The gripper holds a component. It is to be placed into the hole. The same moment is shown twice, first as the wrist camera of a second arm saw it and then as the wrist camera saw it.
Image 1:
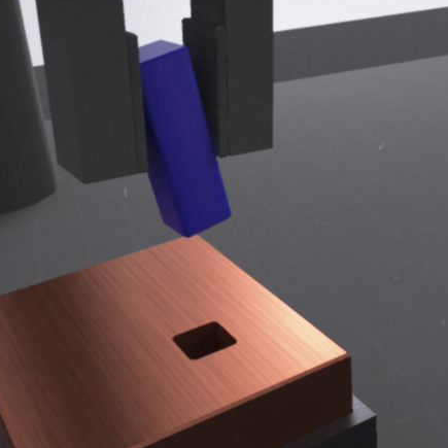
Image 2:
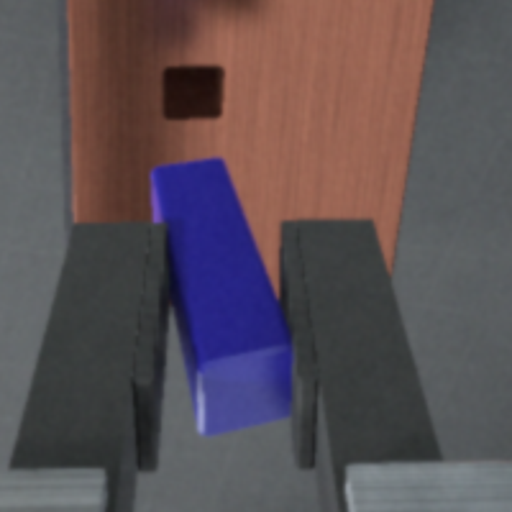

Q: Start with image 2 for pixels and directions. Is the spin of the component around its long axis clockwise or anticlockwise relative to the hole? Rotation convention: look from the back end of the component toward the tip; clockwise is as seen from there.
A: anticlockwise
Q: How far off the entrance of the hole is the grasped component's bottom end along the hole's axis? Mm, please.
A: 33 mm
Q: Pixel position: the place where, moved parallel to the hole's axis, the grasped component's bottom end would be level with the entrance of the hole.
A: (179, 92)
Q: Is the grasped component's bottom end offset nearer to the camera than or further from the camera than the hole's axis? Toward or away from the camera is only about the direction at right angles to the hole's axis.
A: nearer
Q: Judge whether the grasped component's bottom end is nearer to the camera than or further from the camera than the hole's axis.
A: nearer
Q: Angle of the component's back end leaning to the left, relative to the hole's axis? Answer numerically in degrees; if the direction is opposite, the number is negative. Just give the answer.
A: -7
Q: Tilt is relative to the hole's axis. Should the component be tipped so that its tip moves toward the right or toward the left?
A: Its tip should move toward the right.
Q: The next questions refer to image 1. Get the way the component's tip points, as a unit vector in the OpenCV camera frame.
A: [0.19, 0.82, 0.53]
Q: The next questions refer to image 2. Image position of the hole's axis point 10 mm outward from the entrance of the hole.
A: (196, 118)
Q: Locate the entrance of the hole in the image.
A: (193, 93)
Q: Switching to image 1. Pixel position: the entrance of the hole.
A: (204, 340)
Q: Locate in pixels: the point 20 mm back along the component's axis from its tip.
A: (174, 142)
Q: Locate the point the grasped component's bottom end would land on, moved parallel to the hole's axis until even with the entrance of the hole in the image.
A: (214, 336)
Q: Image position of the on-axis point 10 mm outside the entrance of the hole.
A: (199, 307)
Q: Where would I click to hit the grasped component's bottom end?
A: (197, 220)
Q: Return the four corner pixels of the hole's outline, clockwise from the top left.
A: (169, 337), (215, 320), (239, 342), (191, 361)
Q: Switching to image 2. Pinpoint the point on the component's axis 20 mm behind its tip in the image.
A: (213, 274)
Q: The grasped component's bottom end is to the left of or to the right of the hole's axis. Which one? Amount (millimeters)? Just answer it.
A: left, 3 mm
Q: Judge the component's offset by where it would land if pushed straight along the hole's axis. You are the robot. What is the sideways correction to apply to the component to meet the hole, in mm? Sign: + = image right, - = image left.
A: +3 mm
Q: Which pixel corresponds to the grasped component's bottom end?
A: (188, 190)
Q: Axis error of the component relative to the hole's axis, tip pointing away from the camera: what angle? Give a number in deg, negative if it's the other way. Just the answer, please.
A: -1
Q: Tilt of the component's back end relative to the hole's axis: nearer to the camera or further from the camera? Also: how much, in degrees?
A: further, 1°
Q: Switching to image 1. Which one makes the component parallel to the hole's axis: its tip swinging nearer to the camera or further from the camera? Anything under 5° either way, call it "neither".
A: neither
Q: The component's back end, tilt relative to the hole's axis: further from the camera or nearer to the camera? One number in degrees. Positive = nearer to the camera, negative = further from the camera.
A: 2
